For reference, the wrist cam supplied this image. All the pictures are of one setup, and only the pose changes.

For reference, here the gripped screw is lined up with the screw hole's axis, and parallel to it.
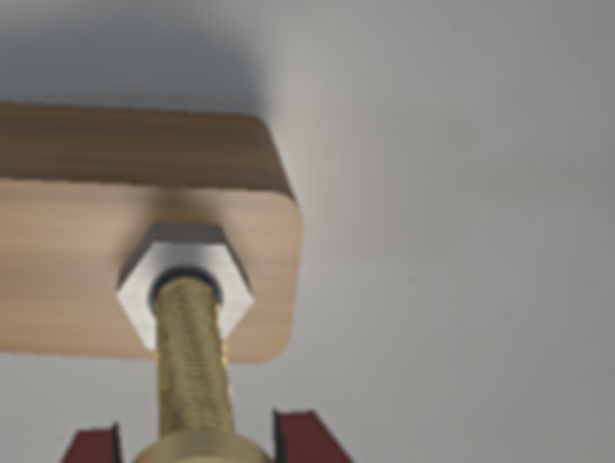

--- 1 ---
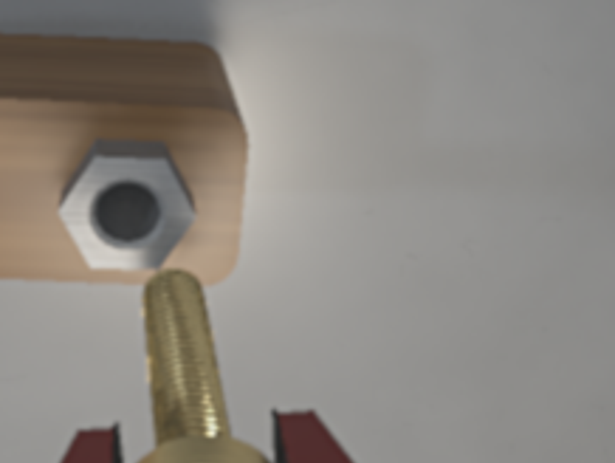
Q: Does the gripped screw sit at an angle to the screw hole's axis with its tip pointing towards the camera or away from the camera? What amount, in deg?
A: towards, 2.0 deg
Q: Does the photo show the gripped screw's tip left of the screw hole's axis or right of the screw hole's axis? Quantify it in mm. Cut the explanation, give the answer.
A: right, 8 mm
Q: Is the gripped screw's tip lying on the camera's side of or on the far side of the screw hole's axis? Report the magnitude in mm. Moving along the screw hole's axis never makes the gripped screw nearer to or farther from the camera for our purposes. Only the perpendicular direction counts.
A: far side, 14 mm

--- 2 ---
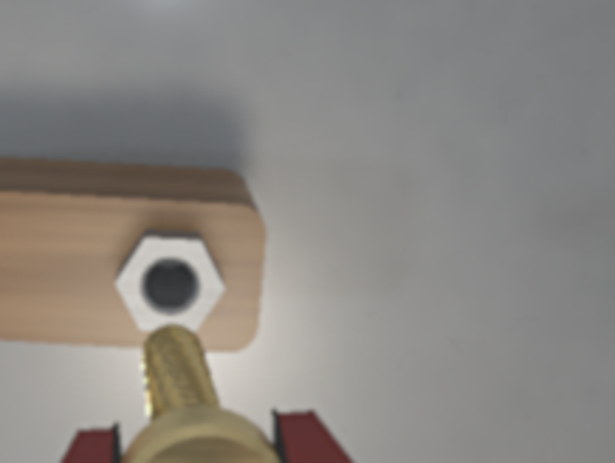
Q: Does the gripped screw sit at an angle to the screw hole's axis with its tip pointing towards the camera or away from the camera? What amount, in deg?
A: away, 1.3 deg
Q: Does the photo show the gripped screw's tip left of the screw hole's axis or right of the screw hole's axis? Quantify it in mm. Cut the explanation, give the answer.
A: 0 mm
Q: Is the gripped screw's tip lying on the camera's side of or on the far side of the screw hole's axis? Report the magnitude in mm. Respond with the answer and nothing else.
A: camera's side, 2 mm

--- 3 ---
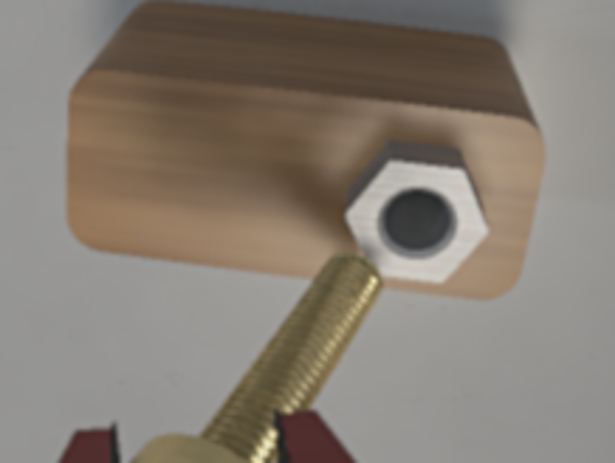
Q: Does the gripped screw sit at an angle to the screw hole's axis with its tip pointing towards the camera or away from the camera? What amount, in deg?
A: towards, 4.8 deg
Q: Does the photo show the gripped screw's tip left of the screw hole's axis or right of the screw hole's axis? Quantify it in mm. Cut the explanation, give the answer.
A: left, 12 mm
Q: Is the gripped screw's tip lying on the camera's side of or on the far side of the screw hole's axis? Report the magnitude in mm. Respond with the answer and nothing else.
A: far side, 9 mm

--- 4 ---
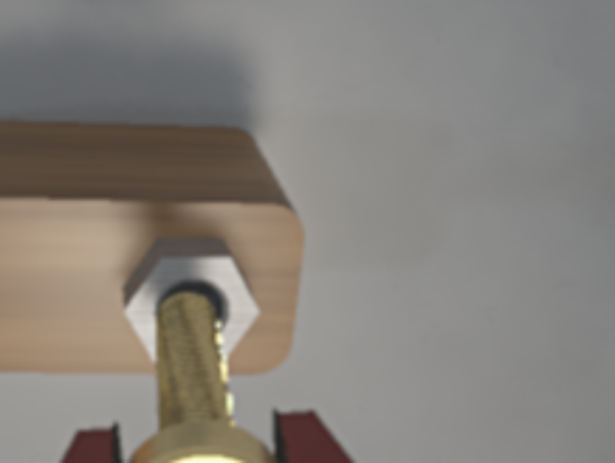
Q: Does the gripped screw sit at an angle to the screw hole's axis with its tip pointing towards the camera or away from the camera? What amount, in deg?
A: away, 4.2 deg
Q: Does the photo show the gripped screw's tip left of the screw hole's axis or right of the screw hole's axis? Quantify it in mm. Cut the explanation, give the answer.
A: left, 2 mm

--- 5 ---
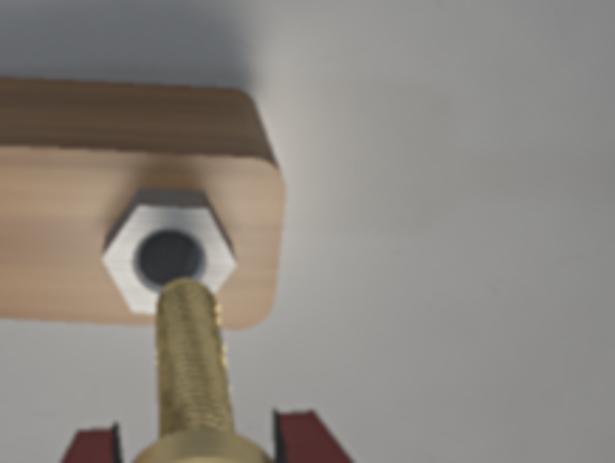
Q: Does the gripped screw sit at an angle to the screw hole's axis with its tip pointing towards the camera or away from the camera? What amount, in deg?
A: 0.0 deg
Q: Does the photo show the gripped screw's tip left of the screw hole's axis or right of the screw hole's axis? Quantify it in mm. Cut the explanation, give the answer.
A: right, 3 mm
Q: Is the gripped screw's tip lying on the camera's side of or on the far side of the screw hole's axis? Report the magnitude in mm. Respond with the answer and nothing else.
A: far side, 5 mm

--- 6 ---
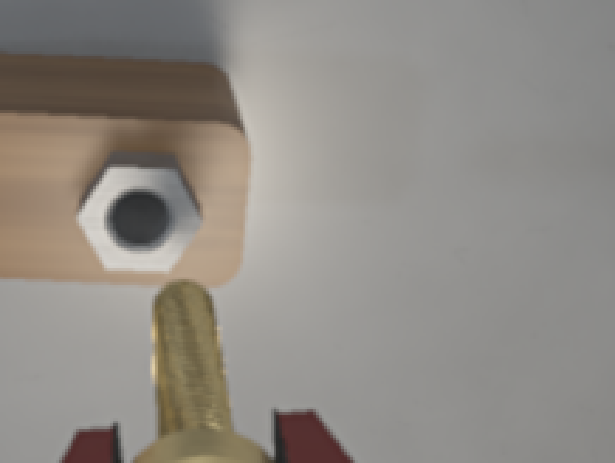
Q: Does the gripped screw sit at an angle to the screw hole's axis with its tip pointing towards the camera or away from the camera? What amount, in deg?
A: away, 0.2 deg
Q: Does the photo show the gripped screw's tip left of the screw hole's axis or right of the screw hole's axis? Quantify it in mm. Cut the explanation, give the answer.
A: right, 8 mm
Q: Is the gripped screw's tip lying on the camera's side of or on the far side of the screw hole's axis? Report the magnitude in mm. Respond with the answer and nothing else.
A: far side, 8 mm

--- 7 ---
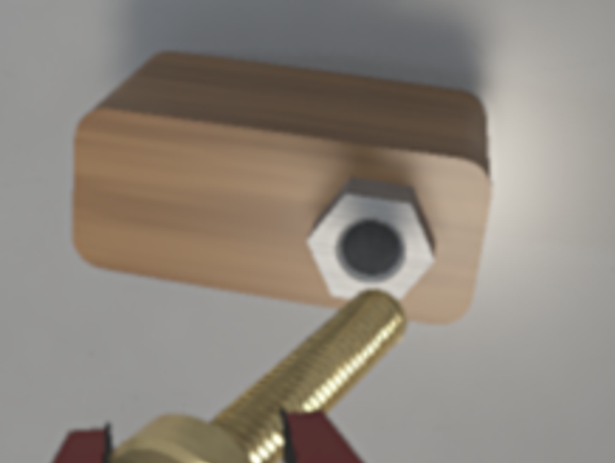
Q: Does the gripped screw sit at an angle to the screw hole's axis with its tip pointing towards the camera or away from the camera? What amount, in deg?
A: towards, 3.1 deg
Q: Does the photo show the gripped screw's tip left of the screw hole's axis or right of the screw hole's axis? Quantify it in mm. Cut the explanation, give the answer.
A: right, 4 mm
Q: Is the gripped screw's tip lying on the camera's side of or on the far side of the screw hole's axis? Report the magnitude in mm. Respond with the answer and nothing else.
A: far side, 2 mm
